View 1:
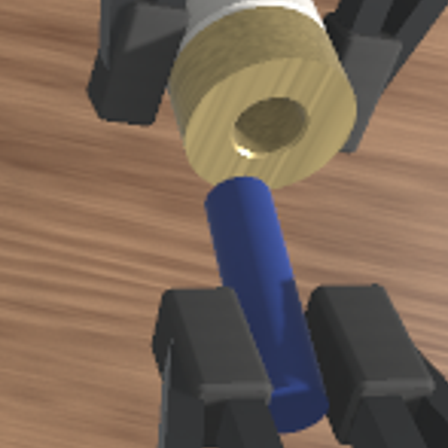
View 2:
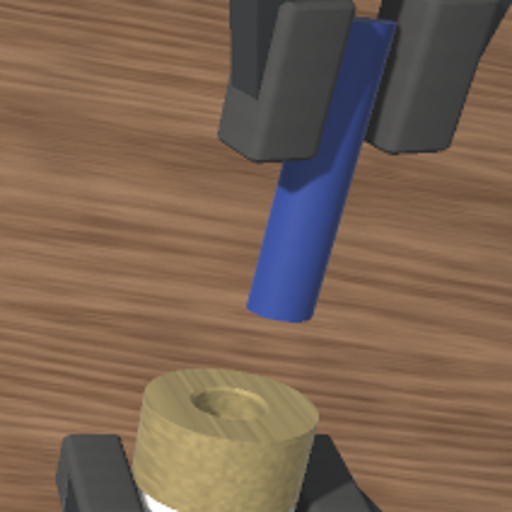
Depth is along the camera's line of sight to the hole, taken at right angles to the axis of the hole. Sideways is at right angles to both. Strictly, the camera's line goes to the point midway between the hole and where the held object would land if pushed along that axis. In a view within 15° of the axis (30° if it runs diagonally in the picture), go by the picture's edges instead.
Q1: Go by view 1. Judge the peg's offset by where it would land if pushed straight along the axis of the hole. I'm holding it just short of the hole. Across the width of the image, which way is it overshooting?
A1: To the left.
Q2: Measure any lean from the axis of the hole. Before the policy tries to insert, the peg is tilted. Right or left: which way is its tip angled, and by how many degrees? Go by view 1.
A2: Right, 2.6 degrees
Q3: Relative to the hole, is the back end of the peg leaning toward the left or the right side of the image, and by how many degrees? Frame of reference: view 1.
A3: Toward the left side, 2.6 degrees
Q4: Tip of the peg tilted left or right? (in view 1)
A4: Right
